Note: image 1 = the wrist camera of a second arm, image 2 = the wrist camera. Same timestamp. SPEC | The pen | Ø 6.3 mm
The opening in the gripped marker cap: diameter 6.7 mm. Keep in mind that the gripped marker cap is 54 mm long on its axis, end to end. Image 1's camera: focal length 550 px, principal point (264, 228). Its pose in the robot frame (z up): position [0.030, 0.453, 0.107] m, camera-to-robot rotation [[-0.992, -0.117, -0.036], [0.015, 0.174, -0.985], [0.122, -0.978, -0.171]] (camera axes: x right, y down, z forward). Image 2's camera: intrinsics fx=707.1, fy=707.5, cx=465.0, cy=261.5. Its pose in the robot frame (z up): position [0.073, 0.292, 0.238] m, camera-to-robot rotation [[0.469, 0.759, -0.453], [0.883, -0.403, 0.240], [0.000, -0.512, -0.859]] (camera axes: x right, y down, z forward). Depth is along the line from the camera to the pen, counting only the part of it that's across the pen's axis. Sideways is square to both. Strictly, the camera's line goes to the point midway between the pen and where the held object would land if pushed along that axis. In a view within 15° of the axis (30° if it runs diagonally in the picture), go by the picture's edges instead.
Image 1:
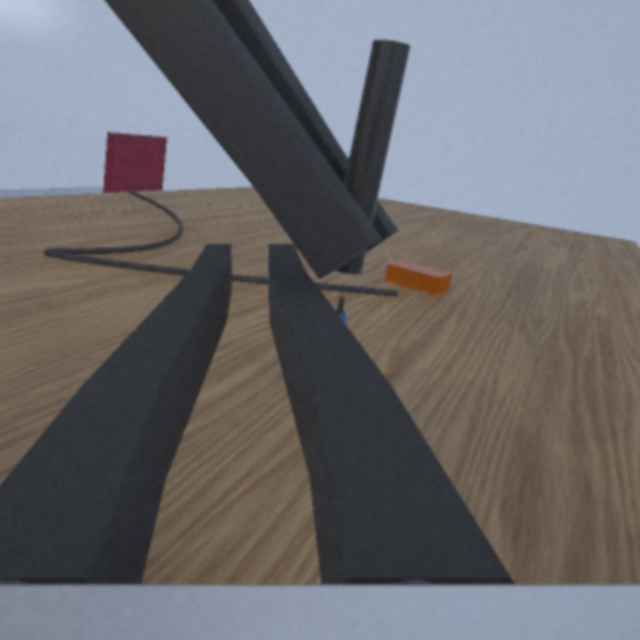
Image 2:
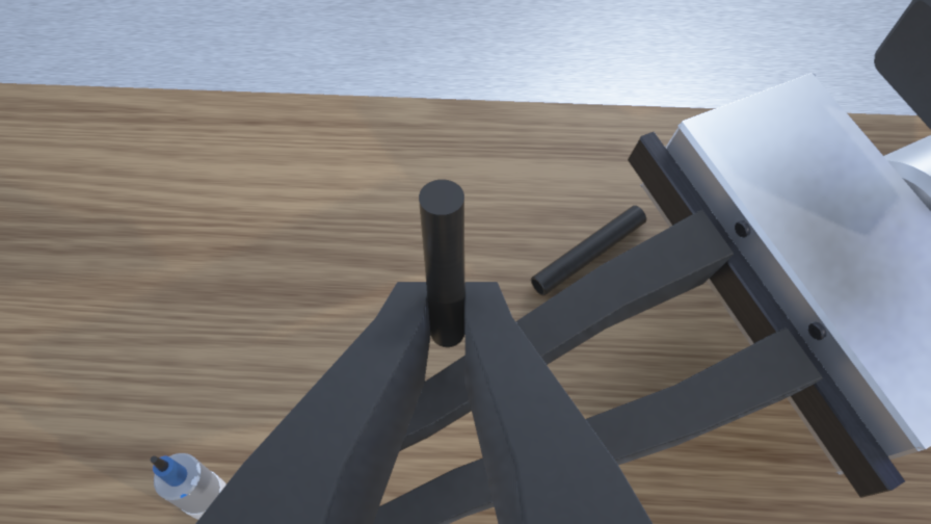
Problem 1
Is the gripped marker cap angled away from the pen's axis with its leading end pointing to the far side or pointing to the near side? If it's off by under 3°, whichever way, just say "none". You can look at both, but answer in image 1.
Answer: none
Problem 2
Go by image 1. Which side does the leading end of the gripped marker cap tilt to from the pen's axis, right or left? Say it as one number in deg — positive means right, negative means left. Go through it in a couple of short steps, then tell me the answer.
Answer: Leading end at (344, 269)
50 mm back along its center line: (388, 59)
If it were straight, that would be at (376, 58)
The difference has a component of 12.0 px right
At about 4.46 px/mm, that's 12.0 / 4.46 = 2.7 mm
Its rear end leans asin(2.7 / 50) = 3° that way, so its leading end points left
So: -3
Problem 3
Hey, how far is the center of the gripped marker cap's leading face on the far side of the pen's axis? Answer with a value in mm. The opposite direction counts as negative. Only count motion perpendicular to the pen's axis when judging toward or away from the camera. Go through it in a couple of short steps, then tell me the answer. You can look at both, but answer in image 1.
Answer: Image 1: leading end at (344, 269), pen at (342, 296)
Image 2: leading end at (447, 332), pen at (153, 459)
Let g be the gap along the axis, d the offset away from image 1's camera, and s the offset to the right in image 1
s ≈ -0.6 mm
In image 1 it looks 6.5 mm out along the axis: 0.96 g + 0.27 d = 6.5
In image 2 it looks -61.9 mm across the axis (down is positive): 0.75 d - 0.66 s = -61.9
Solving: g = 30.1 mm, d = -83.1 mm
So: -83.1
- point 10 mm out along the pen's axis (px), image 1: (345, 272)
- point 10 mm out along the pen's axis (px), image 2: (138, 448)
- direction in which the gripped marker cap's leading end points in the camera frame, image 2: [0.00, 0.56, 0.83]
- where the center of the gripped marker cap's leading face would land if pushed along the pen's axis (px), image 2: (450, 377)
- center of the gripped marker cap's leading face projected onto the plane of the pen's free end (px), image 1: (326, 383)
